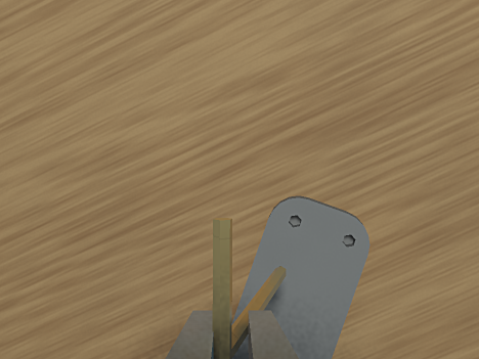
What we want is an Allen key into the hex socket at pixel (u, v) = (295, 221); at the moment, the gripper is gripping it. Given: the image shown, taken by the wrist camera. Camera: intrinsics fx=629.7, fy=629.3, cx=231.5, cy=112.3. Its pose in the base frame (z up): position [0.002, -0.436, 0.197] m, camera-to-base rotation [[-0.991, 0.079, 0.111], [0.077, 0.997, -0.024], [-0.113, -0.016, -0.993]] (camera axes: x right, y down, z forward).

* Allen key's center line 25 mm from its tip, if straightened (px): (277, 293)
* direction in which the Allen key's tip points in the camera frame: [0.23, 0.03, 0.97]
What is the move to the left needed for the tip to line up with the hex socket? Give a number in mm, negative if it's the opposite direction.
-4.0
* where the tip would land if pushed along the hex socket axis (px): (284, 248)
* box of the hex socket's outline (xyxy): [288, 215, 301, 227]
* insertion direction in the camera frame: [0.11, 0.02, 0.99]
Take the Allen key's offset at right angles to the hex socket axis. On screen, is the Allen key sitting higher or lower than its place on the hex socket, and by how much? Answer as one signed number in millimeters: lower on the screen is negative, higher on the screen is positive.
-10.4 mm
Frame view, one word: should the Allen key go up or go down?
up
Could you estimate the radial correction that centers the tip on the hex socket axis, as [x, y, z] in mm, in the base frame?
[-4.8, -10.1, 0.0]
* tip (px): (280, 271)
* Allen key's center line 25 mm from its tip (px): (267, 291)
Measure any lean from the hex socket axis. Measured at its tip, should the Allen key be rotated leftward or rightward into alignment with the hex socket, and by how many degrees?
Leftward, 7°
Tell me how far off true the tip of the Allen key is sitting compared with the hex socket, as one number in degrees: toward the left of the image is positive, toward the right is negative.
-7°
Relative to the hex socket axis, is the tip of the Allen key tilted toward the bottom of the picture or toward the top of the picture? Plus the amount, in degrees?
1° down
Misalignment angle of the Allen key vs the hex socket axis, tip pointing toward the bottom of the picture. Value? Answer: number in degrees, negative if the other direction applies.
1
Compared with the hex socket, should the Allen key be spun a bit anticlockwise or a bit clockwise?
clockwise
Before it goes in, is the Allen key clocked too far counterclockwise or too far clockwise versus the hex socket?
counterclockwise
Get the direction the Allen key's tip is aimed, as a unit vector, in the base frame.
[-0.11, 0.03, -0.99]
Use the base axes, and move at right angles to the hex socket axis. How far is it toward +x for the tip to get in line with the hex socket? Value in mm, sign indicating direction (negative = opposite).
-4.8
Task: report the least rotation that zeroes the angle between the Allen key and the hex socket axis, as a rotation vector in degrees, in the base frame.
[-1, -7, 0]
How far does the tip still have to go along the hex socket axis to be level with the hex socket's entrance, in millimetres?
Can't tell exactly from nearly end-on: roughly 16 to 41 mm. A look from the side would help.
